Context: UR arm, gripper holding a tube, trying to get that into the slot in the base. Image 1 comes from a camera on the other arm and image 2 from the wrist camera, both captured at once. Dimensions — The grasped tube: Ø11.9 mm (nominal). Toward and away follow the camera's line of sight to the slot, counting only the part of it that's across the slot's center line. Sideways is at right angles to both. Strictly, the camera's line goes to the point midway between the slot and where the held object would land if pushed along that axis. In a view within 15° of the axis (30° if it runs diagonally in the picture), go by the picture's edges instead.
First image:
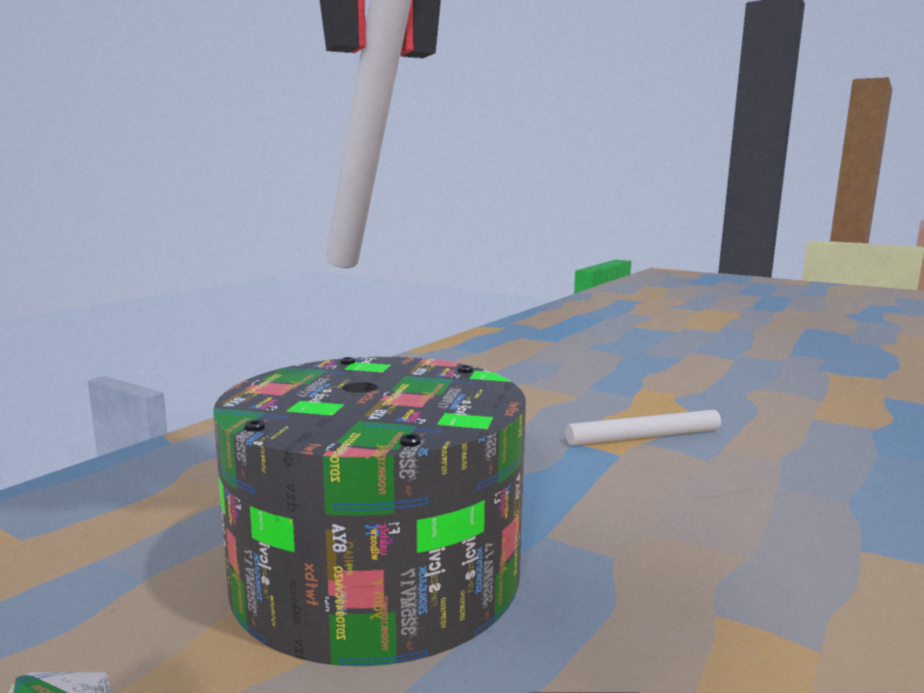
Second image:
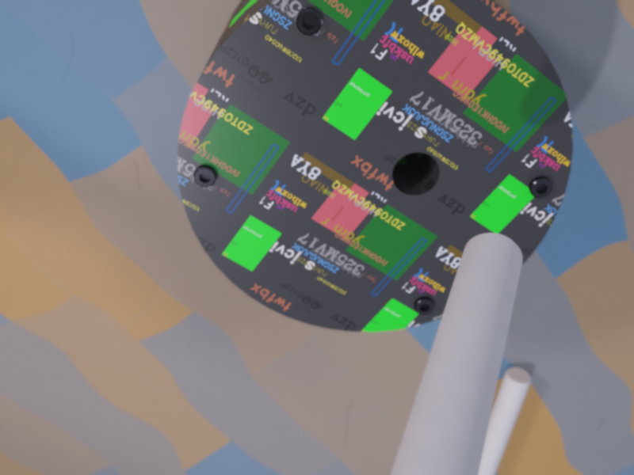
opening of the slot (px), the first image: (360, 387)
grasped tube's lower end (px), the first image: (341, 261)
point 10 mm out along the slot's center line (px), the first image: (359, 361)
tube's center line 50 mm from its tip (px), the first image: (367, 125)
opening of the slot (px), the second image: (415, 174)
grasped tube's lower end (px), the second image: (493, 253)
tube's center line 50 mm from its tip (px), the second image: (441, 449)
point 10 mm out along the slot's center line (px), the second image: (421, 190)
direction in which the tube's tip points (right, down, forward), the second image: [0.37, -0.57, 0.73]
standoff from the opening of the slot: 45.4 mm
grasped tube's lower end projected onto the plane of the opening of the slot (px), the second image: (452, 163)
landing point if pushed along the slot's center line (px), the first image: (345, 381)
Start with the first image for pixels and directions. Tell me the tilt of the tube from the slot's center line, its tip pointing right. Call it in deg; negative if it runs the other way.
-11
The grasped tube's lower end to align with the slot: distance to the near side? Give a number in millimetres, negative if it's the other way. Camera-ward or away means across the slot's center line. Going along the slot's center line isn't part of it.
8.7
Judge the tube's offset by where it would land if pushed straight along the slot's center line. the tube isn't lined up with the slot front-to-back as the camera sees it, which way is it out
back, away from the camera
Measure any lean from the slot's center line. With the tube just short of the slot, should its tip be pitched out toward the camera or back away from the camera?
Out toward the camera
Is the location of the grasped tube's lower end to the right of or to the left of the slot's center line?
left
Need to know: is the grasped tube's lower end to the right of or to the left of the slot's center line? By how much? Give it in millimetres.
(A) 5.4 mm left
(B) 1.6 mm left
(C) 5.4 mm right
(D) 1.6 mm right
A
